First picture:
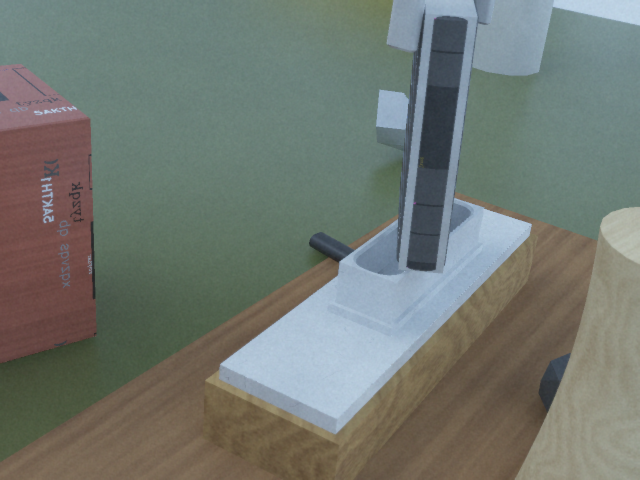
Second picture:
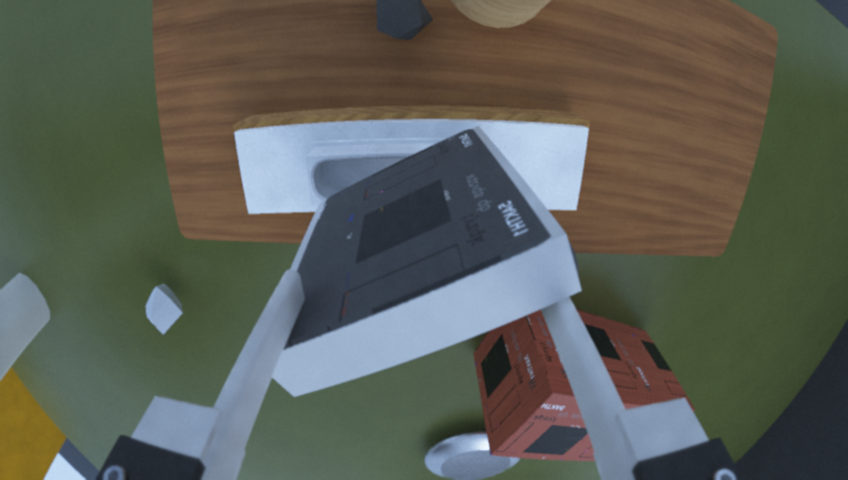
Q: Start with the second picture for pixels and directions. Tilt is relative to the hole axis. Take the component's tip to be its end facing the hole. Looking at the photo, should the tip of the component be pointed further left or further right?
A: It should be pointed further right.
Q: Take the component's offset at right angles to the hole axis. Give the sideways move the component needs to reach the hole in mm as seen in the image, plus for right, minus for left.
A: -2 mm
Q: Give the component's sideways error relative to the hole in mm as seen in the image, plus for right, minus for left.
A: +2 mm
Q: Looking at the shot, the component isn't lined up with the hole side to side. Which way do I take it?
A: Left
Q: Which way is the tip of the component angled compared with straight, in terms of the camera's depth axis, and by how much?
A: Toward the camera, 2°
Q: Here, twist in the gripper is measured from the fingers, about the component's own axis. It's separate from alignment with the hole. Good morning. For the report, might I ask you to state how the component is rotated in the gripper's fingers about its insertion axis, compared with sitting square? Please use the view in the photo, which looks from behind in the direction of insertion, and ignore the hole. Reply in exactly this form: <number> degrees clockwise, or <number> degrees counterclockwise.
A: 26 degrees counterclockwise
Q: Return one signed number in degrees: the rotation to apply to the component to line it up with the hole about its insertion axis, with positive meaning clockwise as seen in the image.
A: 26
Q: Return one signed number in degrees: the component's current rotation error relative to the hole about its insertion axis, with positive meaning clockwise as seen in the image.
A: -26
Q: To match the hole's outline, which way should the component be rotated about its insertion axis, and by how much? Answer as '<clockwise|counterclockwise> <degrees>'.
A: clockwise 26
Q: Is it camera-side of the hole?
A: Yes.
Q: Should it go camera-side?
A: No.
